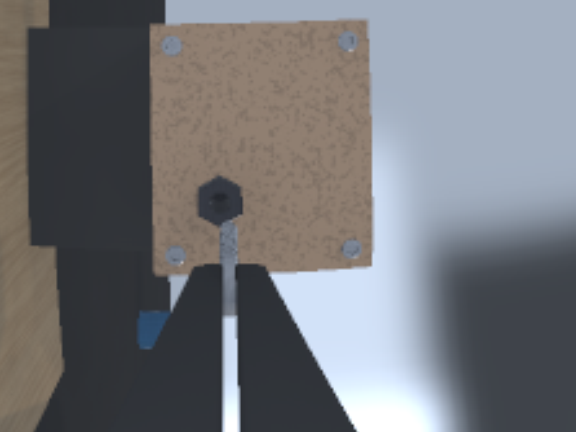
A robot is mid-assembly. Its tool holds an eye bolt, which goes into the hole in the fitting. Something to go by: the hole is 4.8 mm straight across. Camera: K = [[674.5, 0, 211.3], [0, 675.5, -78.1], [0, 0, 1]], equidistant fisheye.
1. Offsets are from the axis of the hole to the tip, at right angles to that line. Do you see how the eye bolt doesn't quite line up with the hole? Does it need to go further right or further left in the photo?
It needs to go further left.
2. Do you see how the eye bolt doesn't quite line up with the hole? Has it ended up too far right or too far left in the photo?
It's ended up too far right.
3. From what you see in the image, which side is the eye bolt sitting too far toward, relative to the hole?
The right
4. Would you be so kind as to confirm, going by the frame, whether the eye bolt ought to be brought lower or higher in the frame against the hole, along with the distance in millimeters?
Higher, 6 mm
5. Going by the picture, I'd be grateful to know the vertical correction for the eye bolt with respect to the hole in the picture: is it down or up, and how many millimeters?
Up, 6 mm
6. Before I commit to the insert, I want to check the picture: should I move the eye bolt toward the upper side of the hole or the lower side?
Move it toward the upper side in the picture.
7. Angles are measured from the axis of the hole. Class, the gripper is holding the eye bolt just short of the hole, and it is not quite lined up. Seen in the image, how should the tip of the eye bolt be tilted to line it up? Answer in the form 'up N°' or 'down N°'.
down 13.9°
